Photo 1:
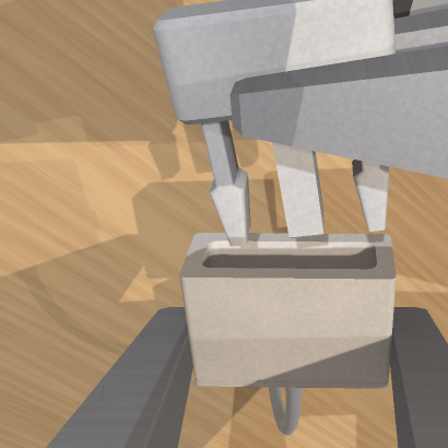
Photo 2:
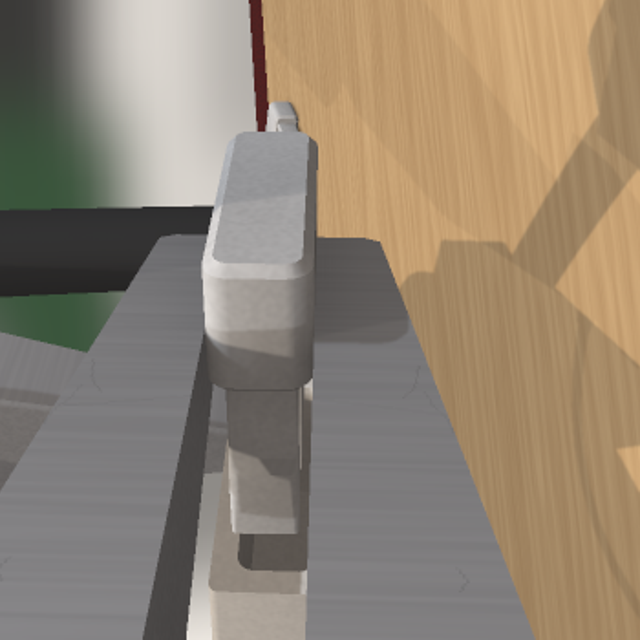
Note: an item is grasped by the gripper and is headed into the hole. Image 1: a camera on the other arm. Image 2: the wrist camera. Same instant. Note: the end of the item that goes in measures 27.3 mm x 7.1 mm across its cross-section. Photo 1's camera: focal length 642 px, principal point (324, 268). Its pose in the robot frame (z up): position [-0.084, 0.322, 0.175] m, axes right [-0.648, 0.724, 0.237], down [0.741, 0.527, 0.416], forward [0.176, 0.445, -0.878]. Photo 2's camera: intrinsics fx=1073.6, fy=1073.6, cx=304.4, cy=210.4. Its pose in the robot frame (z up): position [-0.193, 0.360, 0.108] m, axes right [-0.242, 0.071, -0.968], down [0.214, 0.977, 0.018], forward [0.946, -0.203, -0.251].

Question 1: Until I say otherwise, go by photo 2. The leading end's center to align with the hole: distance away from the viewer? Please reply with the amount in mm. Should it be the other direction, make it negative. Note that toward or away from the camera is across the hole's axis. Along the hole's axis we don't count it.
3
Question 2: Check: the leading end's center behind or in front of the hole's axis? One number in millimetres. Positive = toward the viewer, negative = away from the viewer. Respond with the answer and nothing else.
3
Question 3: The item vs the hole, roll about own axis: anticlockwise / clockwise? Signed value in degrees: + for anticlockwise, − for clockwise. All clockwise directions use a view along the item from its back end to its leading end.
1
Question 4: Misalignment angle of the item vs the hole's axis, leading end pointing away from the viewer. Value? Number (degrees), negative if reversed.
-7
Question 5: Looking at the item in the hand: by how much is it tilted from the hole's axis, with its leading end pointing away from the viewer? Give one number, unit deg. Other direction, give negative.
-7
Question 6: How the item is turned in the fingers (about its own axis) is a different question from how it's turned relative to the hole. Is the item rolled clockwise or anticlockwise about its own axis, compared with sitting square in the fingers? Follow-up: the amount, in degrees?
0 degrees
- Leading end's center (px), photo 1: (307, 227)
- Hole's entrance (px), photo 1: (290, 254)
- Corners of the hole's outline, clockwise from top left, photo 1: (208, 240), (374, 242), (377, 269), (199, 267)
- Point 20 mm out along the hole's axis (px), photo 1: (286, 140)
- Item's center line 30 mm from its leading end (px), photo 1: (276, 35)
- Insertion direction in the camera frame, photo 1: [0.00, 0.84, 0.54]
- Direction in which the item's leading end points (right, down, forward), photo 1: [0.12, 0.83, 0.54]
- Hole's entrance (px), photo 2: (282, 470)
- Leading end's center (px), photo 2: (271, 456)
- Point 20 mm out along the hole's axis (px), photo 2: (281, 347)
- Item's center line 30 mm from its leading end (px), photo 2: (266, 228)
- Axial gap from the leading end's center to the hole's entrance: 6 mm
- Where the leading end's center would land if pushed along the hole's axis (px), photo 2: (272, 490)
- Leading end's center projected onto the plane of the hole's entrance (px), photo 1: (308, 258)
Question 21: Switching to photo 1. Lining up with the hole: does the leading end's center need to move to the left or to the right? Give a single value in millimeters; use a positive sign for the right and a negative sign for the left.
-3
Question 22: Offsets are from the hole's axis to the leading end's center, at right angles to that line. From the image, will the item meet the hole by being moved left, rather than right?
Yes
